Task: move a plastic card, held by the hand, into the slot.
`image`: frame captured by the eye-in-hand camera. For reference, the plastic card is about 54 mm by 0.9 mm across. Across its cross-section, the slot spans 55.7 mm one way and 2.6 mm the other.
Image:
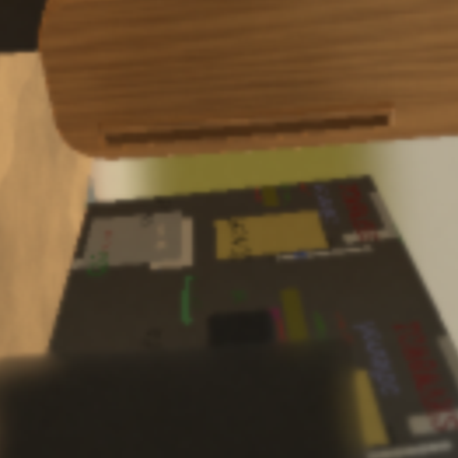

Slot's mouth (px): (247, 130)
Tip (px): (229, 191)
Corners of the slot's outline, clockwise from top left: (104, 134), (388, 115), (388, 125), (106, 145)
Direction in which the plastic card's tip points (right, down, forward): [-0.01, -0.28, 0.96]
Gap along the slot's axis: 11.1 mm
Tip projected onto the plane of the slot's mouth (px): (227, 153)

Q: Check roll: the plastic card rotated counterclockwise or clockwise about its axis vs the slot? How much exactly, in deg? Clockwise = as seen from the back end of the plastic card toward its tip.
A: Counterclockwise, 1 deg

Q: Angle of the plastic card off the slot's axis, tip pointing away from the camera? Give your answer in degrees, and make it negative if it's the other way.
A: 19

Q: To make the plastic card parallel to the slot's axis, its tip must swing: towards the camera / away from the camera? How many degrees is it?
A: Towards, 19 deg

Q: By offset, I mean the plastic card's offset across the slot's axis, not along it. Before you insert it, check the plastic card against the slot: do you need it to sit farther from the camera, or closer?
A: Closer
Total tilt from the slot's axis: 19 deg
